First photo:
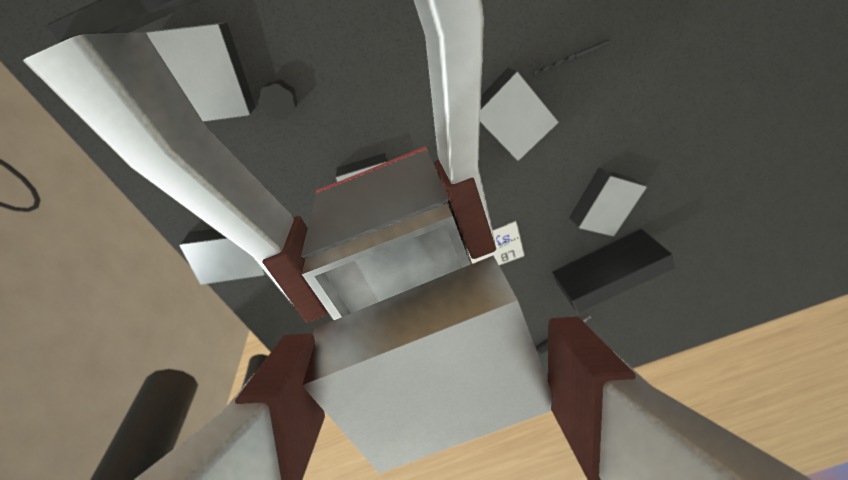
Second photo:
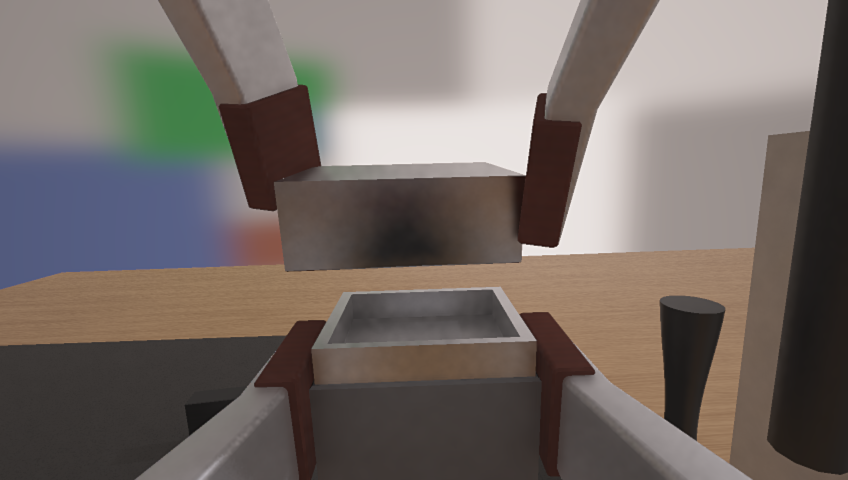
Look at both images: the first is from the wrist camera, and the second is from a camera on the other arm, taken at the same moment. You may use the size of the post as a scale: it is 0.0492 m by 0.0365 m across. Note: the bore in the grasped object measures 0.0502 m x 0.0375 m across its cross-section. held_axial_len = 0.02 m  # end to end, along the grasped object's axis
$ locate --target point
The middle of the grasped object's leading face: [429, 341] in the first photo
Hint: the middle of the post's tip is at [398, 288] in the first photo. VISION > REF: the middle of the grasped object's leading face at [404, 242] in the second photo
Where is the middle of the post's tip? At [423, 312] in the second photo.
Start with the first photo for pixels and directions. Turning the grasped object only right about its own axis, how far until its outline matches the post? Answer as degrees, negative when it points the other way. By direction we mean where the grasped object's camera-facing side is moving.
2
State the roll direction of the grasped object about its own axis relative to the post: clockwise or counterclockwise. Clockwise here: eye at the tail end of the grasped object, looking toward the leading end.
counterclockwise
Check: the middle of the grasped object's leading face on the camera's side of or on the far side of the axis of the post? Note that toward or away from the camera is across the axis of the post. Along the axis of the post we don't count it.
far side
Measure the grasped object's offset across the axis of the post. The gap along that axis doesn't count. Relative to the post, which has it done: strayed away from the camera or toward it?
away
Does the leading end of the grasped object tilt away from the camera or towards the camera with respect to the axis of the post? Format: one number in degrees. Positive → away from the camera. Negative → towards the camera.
4
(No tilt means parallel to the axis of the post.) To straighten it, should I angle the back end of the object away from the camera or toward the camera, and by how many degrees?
Away from the camera, 4 degrees
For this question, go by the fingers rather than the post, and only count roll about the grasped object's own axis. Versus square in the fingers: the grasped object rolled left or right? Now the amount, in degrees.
left, 19 degrees
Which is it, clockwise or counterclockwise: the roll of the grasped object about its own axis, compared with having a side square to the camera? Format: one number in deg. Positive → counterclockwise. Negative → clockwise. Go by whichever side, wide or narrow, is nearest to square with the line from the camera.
15
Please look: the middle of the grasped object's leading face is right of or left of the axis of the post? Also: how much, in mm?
right, 7 mm
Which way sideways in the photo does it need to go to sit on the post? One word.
left
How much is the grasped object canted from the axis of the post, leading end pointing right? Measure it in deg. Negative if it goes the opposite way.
1
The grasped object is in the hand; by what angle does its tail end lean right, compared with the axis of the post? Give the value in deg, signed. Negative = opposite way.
-1
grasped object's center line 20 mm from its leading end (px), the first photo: [439, 397]
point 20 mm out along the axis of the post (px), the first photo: [404, 333]
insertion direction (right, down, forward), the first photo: [-0.14, -0.52, 0.84]
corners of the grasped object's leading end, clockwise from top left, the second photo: [321, 228], [483, 222], [521, 263], [285, 272]
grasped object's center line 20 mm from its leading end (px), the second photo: [401, 171]
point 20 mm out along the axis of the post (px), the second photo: [420, 238]
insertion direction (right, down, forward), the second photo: [0.03, 0.98, 0.20]
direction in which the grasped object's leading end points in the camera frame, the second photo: [0.02, 0.96, 0.27]
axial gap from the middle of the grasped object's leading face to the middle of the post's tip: 17 mm
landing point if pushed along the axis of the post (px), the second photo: [406, 299]
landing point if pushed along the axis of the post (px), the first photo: [422, 304]
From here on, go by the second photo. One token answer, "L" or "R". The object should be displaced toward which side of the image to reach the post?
R
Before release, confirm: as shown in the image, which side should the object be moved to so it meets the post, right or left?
Right
